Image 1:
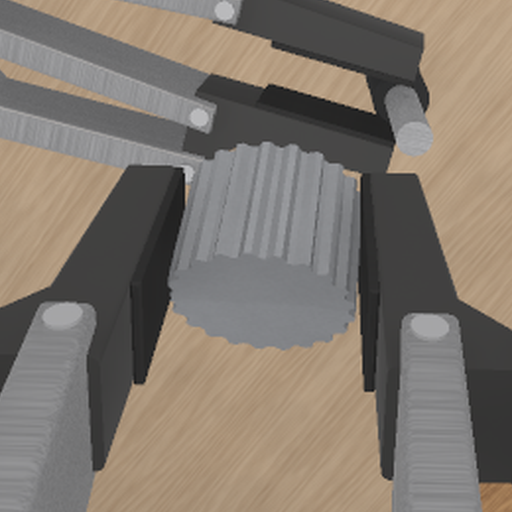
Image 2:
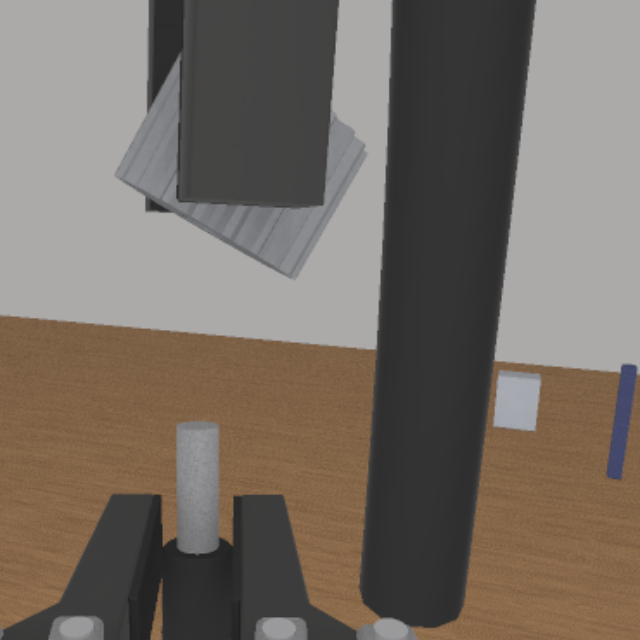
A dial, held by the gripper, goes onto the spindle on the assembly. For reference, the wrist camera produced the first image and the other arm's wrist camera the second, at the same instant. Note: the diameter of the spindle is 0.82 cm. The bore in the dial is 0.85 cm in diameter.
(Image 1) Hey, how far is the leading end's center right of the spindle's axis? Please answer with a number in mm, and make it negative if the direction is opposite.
-28.3

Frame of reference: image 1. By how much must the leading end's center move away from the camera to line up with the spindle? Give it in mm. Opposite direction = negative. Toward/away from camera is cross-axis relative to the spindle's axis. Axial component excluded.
9.0

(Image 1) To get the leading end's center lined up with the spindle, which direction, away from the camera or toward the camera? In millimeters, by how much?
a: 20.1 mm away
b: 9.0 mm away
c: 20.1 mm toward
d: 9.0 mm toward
b

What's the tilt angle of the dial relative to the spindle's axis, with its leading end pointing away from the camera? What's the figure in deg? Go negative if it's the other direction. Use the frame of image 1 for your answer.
-27

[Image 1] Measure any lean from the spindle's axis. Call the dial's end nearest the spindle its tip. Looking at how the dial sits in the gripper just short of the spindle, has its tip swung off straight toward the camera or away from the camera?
Its tip has swung 27° toward the camera.

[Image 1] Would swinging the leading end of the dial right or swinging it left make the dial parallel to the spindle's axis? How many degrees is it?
Left, 11 degrees

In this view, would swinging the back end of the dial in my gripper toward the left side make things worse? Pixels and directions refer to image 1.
Yes
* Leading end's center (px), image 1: (277, 196)
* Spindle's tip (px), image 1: (414, 139)
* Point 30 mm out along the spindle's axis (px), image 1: (436, 201)
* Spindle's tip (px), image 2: (197, 425)
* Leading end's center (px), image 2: (205, 229)
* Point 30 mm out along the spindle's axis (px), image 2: (197, 269)
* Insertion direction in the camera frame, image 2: [-0.01, 0.99, 0.12]
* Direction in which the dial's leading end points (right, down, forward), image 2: [-0.50, 0.86, 0.10]
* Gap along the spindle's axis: 36.0 mm
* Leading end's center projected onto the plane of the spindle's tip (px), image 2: (205, 465)
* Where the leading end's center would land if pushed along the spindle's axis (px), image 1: (281, 120)
